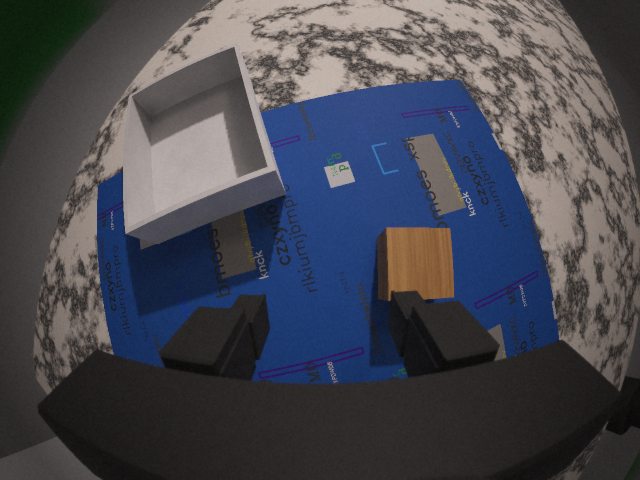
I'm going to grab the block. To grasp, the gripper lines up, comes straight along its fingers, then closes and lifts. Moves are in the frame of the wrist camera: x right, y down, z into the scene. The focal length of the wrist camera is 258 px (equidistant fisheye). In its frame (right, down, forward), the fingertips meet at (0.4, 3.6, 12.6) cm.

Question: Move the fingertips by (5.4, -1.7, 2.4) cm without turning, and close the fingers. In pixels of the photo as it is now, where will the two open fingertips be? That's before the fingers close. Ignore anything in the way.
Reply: (365, 272) and (458, 267)

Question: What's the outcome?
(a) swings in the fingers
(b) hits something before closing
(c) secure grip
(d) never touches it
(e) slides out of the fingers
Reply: c

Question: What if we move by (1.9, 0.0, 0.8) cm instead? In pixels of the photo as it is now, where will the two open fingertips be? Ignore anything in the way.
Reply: (305, 308) and (417, 303)

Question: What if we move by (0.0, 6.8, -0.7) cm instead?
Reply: (273, 423) and (382, 422)

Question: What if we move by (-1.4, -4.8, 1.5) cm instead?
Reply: (248, 219) and (359, 215)

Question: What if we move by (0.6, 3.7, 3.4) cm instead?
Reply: (288, 349) and (381, 347)

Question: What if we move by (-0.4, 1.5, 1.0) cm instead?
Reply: (265, 331) and (376, 329)

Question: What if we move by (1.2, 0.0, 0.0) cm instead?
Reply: (292, 312) and (411, 307)

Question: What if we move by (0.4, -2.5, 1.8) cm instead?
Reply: (279, 261) and (388, 258)

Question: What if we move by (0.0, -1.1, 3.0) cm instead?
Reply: (276, 280) and (377, 278)
